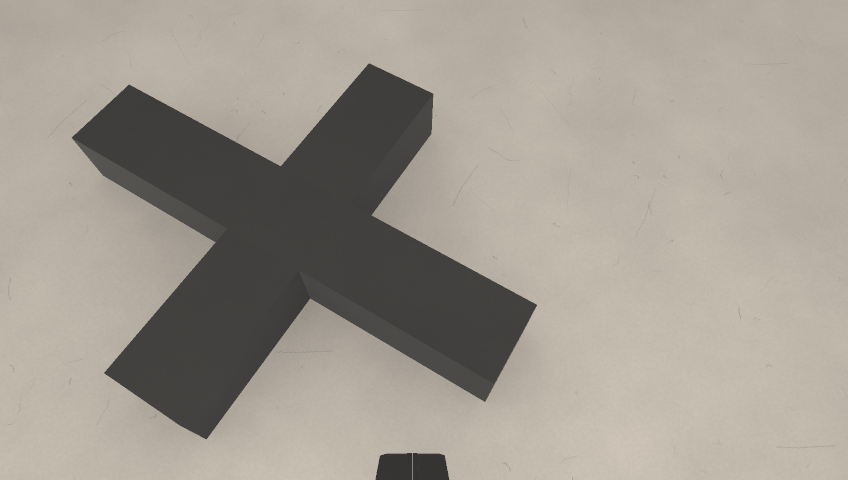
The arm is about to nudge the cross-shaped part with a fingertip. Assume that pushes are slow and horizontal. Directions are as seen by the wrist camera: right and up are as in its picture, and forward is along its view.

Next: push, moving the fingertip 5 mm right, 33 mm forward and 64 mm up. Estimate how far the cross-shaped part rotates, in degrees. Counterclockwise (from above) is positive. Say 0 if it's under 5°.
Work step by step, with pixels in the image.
The push goes from (412, 458) to (430, 220).
In the image, it goes mostly up.
The center of mass is at (295, 233). Projected to the push's height, it's at (292, 225).
The push's line passes right of the center of mass.
Pushing up, right of the center of mass, turns it counterclockwise.
Answer: 27
